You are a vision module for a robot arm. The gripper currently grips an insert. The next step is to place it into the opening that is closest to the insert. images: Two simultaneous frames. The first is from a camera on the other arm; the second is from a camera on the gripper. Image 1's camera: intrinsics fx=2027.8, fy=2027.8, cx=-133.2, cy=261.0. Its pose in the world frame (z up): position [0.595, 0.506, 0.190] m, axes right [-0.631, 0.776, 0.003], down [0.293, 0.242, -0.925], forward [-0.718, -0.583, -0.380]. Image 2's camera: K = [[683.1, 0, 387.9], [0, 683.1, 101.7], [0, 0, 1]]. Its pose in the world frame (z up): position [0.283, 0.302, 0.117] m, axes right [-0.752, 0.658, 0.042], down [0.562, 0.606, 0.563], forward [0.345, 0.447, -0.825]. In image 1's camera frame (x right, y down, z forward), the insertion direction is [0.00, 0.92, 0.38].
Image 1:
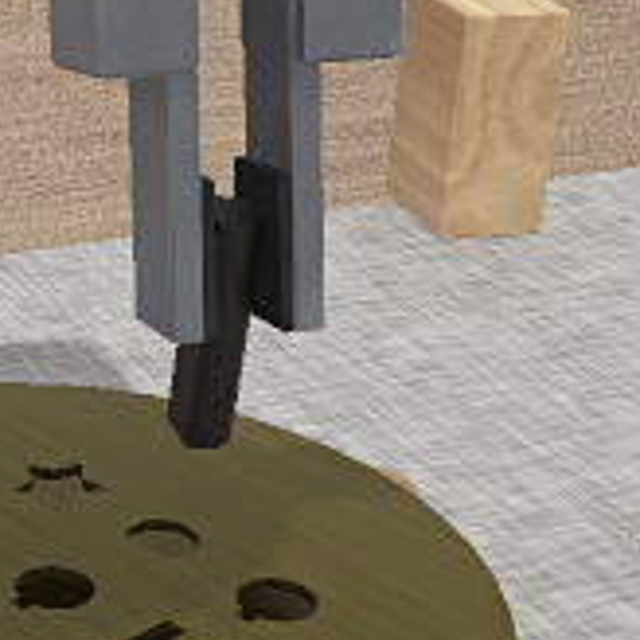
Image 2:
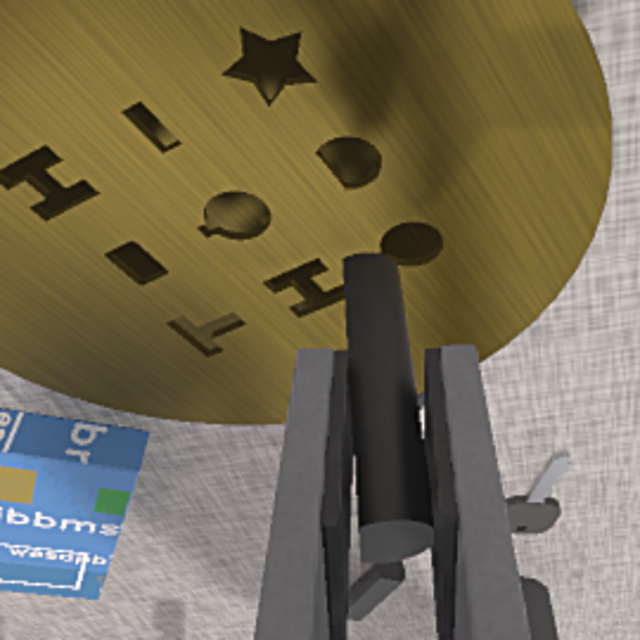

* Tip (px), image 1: (195, 431)
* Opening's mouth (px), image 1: (162, 538)
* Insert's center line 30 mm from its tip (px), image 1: (221, 259)
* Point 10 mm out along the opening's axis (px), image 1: (165, 484)
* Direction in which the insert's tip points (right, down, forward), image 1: [-0.07, 0.91, 0.41]
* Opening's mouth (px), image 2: (347, 164)
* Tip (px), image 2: (363, 276)
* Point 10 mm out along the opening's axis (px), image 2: (347, 201)
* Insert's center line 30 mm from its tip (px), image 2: (381, 470)
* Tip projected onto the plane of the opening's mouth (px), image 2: (362, 184)
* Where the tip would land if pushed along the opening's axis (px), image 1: (186, 552)
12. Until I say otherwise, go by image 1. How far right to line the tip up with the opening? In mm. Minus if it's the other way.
-4.1
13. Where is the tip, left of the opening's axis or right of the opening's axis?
Right
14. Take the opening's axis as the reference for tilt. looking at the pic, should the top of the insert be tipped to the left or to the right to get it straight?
left
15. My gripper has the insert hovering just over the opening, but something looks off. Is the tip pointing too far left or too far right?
Too far left.
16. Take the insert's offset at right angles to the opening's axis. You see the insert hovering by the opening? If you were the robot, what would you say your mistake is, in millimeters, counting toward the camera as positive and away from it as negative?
+3.9 mm
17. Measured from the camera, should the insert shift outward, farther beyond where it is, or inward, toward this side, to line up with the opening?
Outward
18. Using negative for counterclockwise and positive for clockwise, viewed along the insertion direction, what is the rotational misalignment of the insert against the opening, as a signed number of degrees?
+28.9°
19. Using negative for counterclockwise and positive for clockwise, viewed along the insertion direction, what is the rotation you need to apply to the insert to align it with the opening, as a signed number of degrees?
-28.9°
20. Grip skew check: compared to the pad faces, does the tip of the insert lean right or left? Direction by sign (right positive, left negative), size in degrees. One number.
-4.7
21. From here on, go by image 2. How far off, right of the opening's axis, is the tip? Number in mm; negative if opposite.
2.7
